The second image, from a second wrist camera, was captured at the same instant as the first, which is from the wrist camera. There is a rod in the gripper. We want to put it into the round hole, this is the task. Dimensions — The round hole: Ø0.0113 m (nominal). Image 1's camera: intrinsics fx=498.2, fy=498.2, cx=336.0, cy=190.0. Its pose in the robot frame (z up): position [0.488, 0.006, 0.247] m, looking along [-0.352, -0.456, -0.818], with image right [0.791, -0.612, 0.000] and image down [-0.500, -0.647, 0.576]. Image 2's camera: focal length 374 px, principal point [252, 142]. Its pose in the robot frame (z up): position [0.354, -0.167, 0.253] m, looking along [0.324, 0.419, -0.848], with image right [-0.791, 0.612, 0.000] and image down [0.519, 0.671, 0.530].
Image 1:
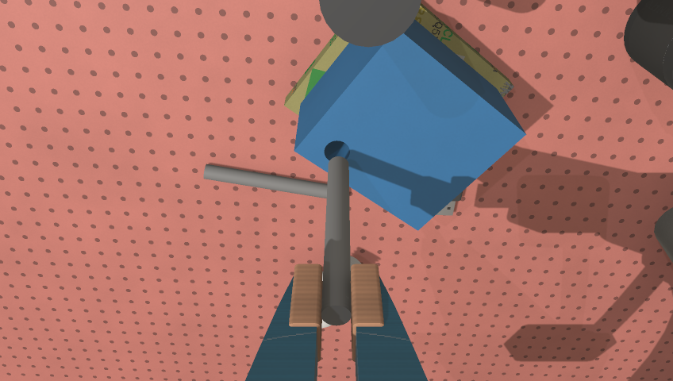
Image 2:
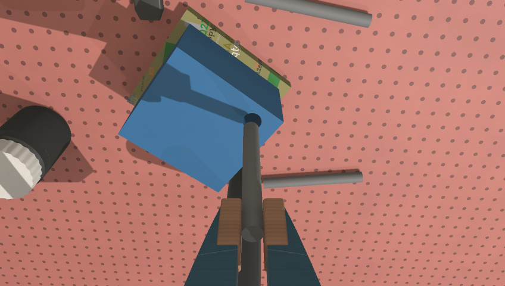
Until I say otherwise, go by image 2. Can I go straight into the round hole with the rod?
Yes. It's lined up and straight, so push it straight in.
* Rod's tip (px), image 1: [338, 165]
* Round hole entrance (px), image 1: [337, 151]
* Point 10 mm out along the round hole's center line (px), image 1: [337, 164]
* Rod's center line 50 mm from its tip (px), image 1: [337, 243]
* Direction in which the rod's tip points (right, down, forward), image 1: [0.01, -0.58, 0.82]
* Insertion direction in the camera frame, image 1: [0.00, -0.58, 0.82]
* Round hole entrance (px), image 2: [252, 121]
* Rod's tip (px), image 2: [250, 128]
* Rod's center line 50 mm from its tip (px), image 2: [251, 182]
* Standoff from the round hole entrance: 9.7 mm
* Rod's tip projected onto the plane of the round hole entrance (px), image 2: [250, 120]
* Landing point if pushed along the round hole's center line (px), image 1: [338, 153]
